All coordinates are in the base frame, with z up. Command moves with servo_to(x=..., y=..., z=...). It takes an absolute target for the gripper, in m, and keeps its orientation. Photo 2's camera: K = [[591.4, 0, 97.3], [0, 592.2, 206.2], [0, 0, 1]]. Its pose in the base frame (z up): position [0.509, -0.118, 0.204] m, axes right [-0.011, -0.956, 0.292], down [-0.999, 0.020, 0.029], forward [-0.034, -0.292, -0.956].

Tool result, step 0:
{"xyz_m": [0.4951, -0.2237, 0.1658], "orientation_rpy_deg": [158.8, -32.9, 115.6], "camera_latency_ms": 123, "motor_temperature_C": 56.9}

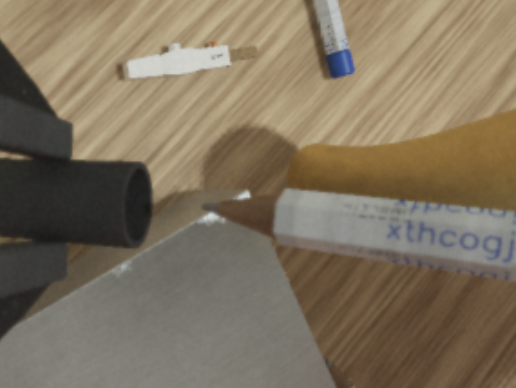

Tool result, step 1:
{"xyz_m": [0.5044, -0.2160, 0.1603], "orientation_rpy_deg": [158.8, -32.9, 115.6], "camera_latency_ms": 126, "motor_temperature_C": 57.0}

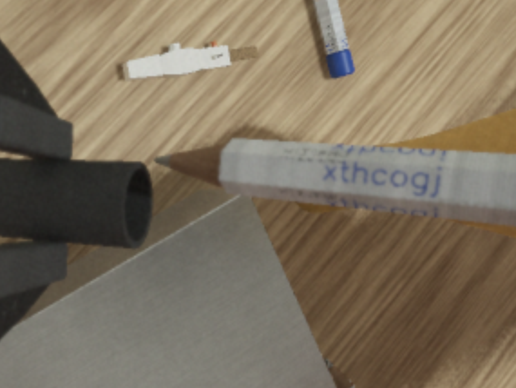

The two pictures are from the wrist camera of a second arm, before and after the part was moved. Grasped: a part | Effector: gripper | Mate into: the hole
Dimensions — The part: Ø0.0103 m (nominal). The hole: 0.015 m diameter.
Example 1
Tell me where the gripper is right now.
[0.5044, -0.2160, 0.1603]
